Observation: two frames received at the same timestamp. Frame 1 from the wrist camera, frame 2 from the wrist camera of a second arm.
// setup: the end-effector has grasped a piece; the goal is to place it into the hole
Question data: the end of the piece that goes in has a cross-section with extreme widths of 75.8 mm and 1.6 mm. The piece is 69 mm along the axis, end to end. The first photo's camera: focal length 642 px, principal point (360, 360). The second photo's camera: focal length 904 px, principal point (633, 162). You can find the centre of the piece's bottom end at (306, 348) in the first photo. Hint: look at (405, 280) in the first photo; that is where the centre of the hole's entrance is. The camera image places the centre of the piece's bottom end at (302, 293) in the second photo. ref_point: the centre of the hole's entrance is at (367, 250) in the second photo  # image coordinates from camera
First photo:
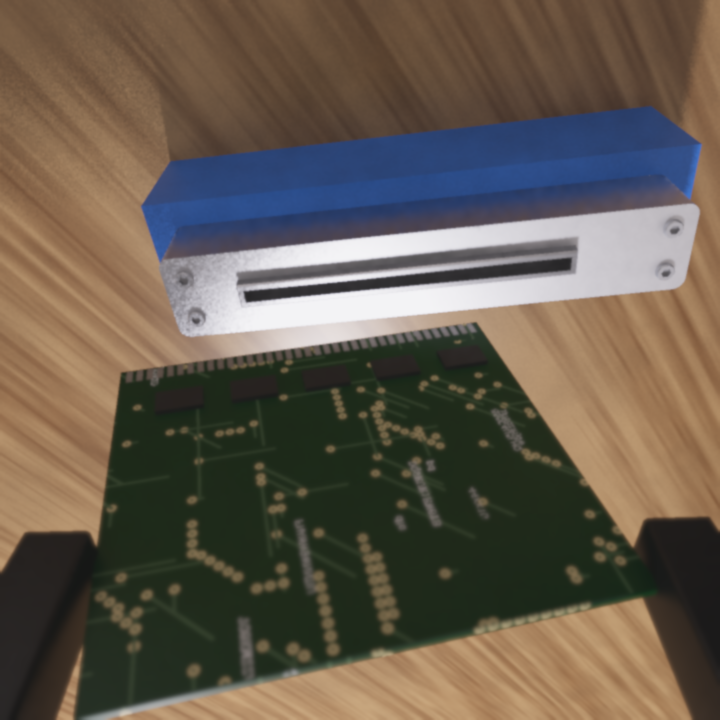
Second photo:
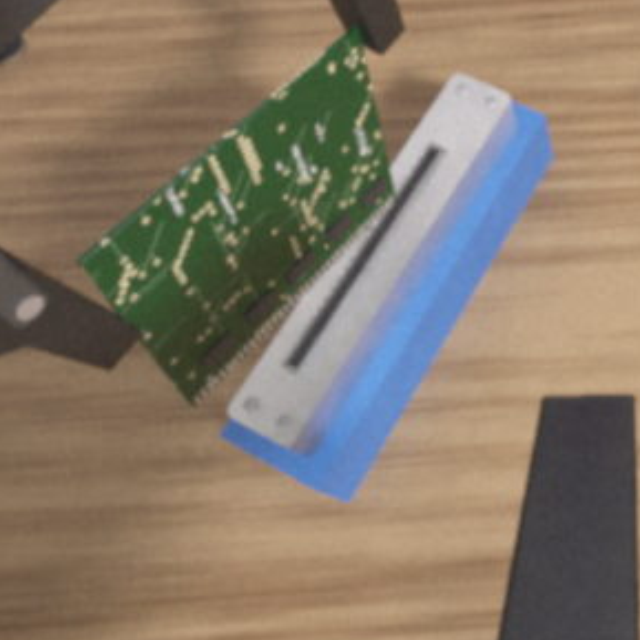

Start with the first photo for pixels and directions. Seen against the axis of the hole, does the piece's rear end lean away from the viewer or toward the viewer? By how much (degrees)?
Toward, 1 degree

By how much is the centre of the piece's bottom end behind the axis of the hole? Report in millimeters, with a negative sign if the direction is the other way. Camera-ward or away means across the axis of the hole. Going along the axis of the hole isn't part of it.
3.4

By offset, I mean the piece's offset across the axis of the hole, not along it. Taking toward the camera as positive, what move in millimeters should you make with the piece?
3.4 mm

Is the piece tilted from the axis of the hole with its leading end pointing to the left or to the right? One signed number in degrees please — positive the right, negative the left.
-12

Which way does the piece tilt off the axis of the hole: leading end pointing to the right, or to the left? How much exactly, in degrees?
Left, 12 degrees

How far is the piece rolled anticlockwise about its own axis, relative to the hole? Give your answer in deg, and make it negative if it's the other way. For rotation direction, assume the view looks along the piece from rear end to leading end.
-5

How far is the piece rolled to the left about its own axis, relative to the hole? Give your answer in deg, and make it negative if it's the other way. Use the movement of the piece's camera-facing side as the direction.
-5
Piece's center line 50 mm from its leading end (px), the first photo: (356, 532)
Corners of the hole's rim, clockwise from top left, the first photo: (242, 290), (572, 257), (571, 270), (245, 303)
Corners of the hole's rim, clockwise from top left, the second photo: (431, 145), (440, 150), (296, 368), (286, 363)
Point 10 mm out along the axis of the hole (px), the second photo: (358, 238)
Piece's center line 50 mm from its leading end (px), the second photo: (255, 185)
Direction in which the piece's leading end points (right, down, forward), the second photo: [-0.08, 0.60, 0.79]
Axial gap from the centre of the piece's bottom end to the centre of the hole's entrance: 22.2 mm
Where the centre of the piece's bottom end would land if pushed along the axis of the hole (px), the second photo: (328, 318)
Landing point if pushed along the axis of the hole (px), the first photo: (311, 294)

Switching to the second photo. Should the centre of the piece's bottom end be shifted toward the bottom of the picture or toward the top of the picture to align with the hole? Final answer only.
Up
